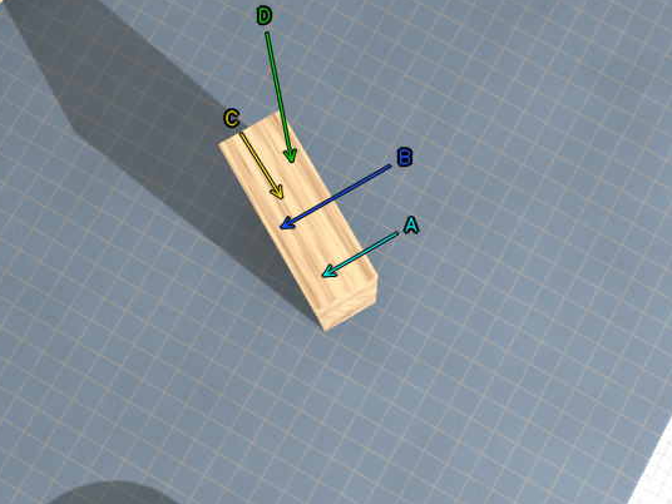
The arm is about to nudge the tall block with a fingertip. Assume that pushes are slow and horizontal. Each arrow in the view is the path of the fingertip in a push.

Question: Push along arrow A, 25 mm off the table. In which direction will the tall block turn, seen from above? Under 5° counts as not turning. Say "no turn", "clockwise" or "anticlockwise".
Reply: clockwise
